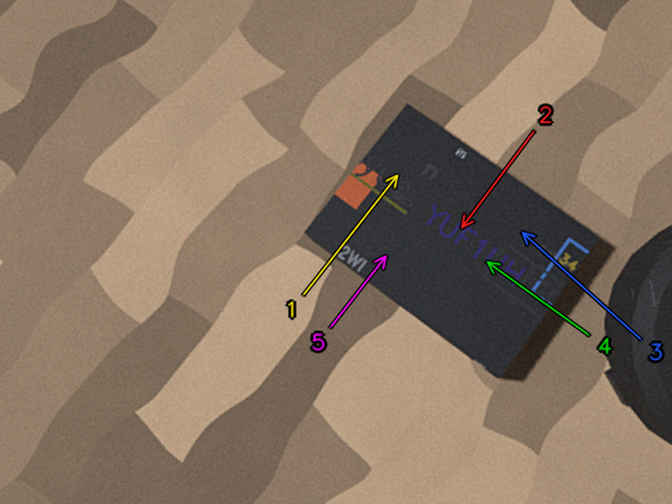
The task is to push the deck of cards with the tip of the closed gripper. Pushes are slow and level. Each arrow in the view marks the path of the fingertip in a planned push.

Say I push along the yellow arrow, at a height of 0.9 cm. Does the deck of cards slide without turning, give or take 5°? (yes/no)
no

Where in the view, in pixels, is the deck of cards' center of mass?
[451, 239]

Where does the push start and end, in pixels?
From [303, 294] to [397, 175]
